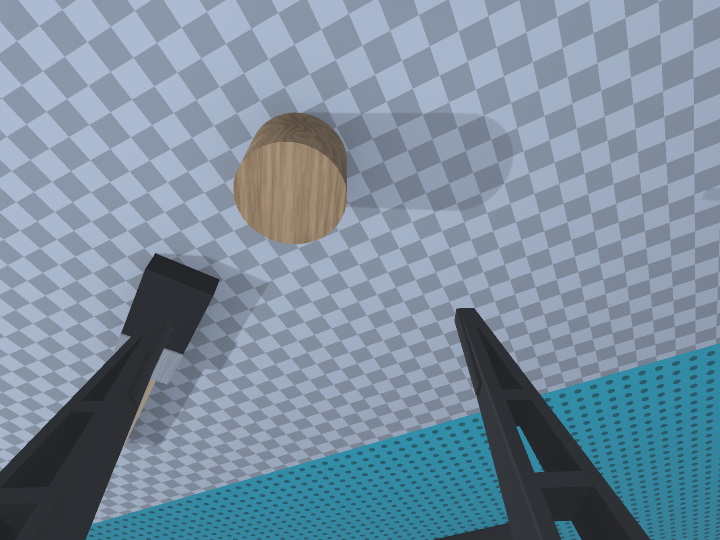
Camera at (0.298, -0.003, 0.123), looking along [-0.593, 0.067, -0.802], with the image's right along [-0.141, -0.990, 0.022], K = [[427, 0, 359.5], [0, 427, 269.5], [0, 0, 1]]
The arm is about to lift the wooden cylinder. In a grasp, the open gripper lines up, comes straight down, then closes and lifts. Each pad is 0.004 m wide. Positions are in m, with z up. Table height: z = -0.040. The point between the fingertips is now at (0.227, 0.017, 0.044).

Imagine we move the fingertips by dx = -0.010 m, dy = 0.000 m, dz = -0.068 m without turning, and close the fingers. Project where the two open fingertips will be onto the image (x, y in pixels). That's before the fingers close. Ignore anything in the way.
(239, 219) and (420, 214)

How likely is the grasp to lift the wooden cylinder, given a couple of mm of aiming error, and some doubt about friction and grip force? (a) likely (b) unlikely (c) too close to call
b
